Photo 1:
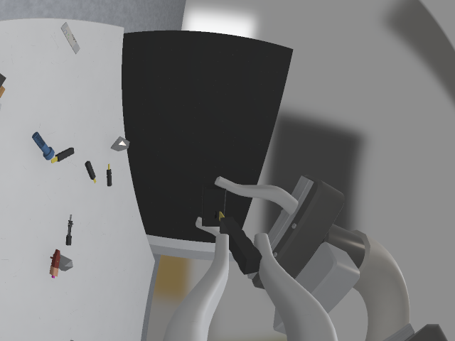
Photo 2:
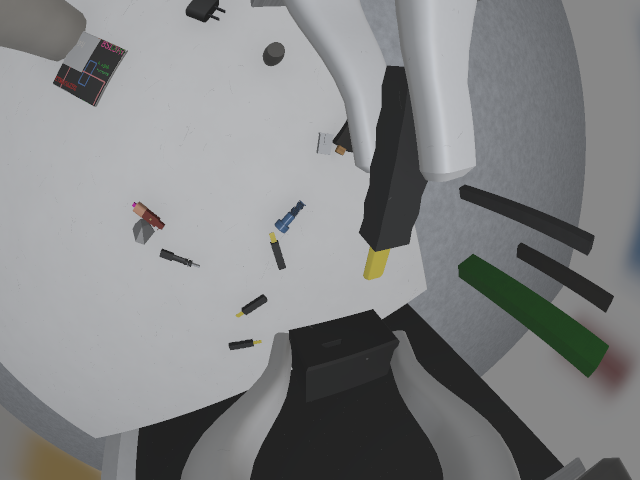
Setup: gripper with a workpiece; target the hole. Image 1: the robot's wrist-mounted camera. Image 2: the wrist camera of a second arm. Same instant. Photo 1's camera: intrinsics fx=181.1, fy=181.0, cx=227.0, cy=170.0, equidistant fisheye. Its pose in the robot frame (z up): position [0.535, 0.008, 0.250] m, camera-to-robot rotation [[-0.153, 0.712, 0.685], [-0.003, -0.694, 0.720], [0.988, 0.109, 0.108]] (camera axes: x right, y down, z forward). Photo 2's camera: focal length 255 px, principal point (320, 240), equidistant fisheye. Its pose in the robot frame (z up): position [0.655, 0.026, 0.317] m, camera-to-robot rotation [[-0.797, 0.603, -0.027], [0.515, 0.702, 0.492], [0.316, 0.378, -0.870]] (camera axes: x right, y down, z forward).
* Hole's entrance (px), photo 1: (215, 214)
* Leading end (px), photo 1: (220, 215)
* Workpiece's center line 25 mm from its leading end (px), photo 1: (231, 233)
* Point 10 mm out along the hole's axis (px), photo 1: (217, 219)
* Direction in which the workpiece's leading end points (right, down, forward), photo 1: [-0.31, -0.22, 0.92]
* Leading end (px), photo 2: (373, 277)
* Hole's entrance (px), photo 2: (332, 343)
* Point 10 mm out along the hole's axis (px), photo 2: (335, 323)
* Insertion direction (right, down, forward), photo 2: [-0.04, 0.90, 0.44]
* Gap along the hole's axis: 0.0254 m
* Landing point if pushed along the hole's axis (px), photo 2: (361, 335)
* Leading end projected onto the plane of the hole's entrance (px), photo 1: (216, 202)
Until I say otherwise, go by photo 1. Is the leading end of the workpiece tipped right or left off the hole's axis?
Left
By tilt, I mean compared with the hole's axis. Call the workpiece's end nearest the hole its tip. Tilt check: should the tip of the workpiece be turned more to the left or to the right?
right
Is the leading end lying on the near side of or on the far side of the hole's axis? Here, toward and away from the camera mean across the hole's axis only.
Near side
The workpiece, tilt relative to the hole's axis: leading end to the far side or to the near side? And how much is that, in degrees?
4.9° to the near side
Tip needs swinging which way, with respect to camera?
Away from the camera.
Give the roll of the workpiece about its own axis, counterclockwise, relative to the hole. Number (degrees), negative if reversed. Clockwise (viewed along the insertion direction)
0.7
